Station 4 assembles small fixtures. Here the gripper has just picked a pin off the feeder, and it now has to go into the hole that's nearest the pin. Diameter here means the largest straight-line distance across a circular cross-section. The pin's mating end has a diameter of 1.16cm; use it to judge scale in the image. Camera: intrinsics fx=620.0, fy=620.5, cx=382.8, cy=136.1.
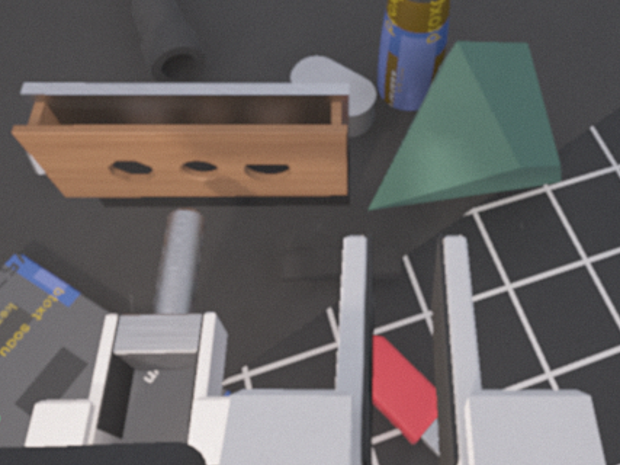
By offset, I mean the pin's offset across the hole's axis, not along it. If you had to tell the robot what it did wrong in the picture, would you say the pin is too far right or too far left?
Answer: I'd say it's too far left.

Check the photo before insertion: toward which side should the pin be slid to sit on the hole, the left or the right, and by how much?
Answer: The right, 2 mm

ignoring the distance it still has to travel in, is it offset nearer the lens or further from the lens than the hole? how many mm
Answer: nearer the lens, 4 mm

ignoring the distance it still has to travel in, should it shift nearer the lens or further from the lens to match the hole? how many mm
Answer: further from the lens, 4 mm
